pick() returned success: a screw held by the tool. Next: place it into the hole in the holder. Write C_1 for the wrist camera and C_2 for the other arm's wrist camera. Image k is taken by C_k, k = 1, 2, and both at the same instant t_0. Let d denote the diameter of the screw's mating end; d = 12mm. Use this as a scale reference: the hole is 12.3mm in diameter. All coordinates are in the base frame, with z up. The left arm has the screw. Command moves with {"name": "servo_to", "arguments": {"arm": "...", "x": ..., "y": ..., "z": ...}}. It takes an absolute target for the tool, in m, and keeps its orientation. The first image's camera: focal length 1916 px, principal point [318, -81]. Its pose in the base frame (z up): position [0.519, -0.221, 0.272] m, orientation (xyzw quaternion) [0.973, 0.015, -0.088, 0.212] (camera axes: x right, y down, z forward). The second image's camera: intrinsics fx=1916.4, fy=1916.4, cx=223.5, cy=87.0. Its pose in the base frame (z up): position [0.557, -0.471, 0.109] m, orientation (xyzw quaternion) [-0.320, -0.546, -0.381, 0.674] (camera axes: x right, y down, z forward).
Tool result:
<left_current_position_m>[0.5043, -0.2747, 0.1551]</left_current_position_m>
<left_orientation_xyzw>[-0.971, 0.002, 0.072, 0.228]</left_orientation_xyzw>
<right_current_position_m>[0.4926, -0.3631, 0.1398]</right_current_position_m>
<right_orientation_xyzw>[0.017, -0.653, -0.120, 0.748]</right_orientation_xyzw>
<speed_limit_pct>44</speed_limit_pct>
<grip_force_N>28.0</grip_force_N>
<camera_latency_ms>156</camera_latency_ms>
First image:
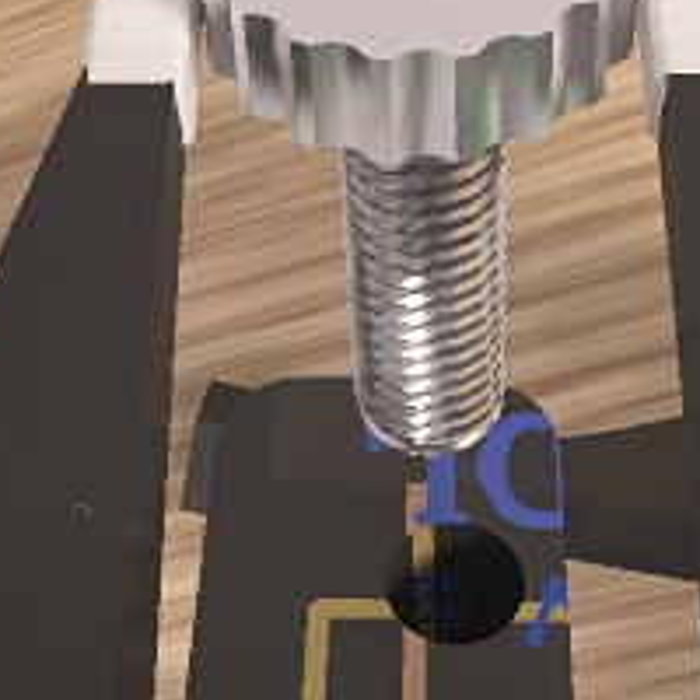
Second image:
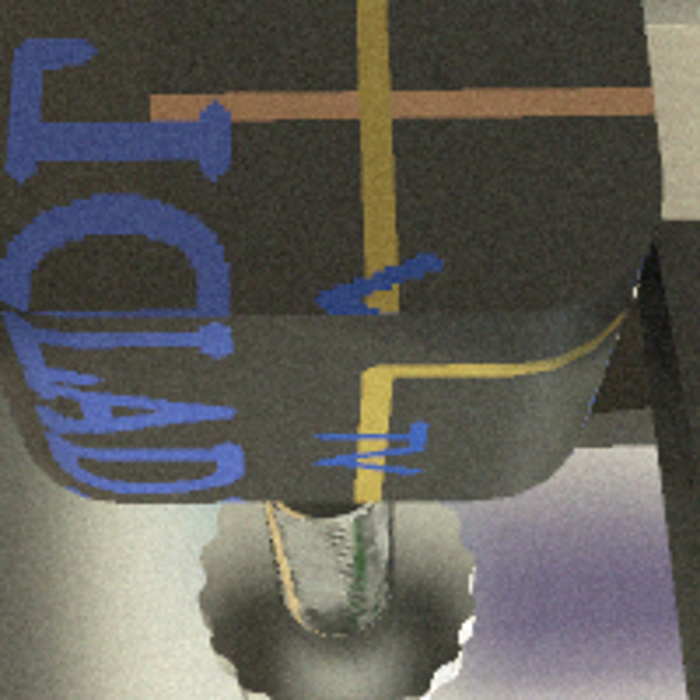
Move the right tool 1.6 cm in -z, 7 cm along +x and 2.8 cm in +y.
{"name": "servo_to", "arguments": {"arm": "right", "x": 0.5626, "y": -0.3351, "z": 0.1238}}
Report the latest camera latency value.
156 ms
